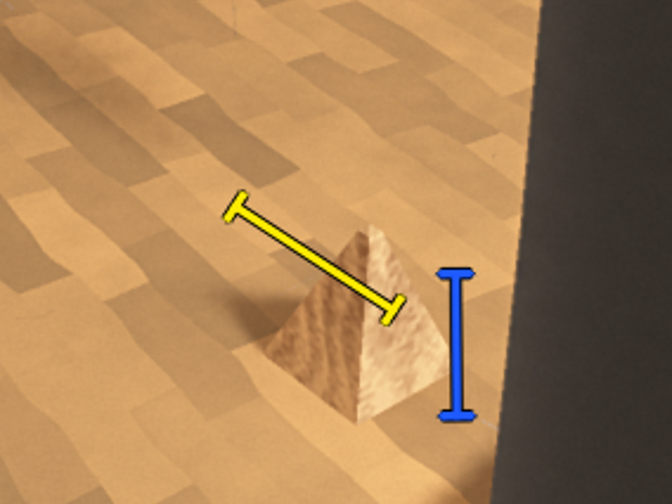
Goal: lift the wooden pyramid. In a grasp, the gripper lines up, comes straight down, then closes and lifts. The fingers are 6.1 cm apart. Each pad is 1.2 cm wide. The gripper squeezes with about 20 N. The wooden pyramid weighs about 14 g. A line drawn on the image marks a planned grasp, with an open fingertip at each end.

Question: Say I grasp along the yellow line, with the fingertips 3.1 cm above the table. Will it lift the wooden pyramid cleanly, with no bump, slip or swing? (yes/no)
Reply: yes
